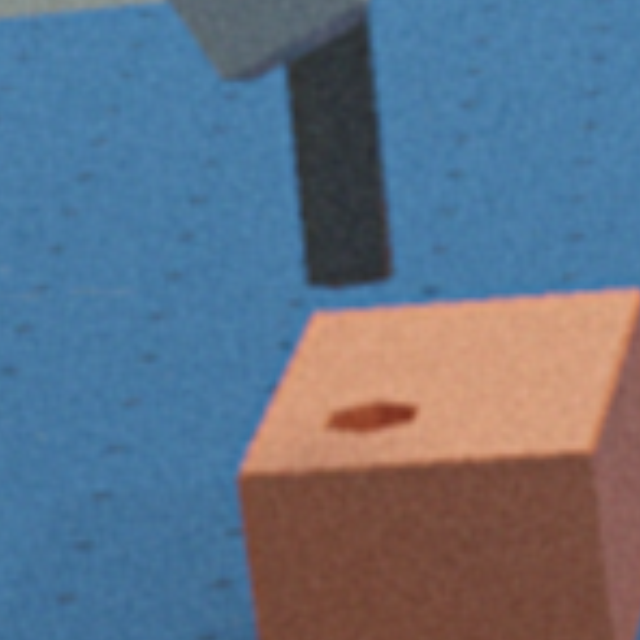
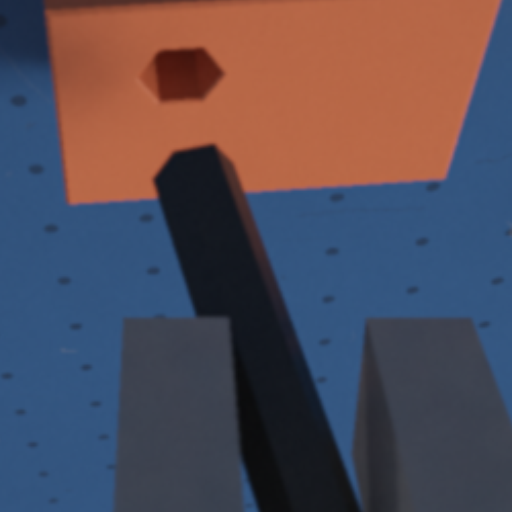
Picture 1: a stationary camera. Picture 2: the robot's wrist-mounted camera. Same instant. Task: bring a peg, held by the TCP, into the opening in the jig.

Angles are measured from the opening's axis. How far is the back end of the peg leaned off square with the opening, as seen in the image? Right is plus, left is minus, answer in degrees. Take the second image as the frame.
10°
